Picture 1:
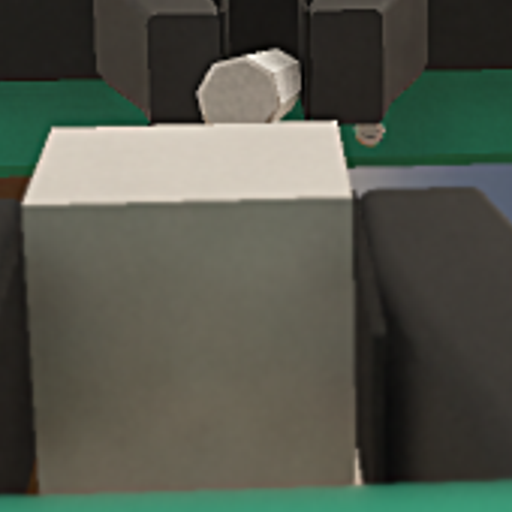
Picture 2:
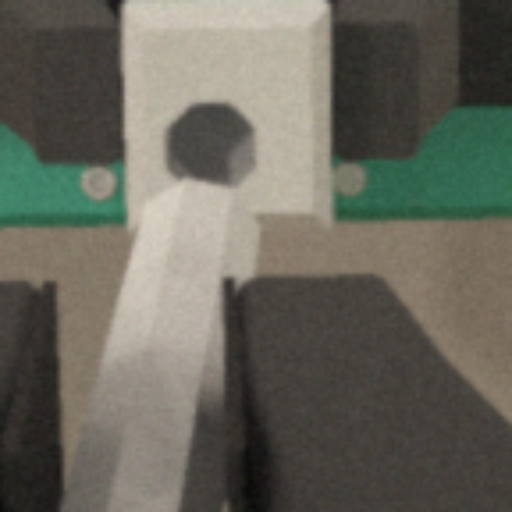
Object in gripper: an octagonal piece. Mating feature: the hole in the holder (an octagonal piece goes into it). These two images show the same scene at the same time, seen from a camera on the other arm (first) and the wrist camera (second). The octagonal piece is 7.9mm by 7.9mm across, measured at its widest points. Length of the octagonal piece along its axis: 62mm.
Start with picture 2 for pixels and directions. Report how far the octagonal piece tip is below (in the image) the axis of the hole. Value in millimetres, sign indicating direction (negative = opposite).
-1
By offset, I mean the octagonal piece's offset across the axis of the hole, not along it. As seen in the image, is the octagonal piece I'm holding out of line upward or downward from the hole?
upward
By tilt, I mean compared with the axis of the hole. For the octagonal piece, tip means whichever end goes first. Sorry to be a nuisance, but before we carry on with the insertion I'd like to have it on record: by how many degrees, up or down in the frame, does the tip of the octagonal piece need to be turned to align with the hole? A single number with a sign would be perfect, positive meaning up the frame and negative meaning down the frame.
-10.0°
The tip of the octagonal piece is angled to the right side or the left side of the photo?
It is angled to the right side.
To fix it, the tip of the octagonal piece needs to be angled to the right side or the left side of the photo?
It needs to be angled to the left side.
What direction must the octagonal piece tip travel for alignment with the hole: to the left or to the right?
Right
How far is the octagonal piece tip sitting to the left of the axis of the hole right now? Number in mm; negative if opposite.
1
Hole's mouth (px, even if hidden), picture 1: (224, 299)
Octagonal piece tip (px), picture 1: (238, 98)
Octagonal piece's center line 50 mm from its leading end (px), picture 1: (267, 84)
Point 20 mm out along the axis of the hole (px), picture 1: (226, 224)
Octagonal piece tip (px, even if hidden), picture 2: (198, 236)
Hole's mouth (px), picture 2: (211, 149)
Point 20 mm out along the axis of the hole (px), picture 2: (211, 174)
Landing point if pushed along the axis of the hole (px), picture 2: (201, 139)
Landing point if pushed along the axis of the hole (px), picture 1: (237, 286)
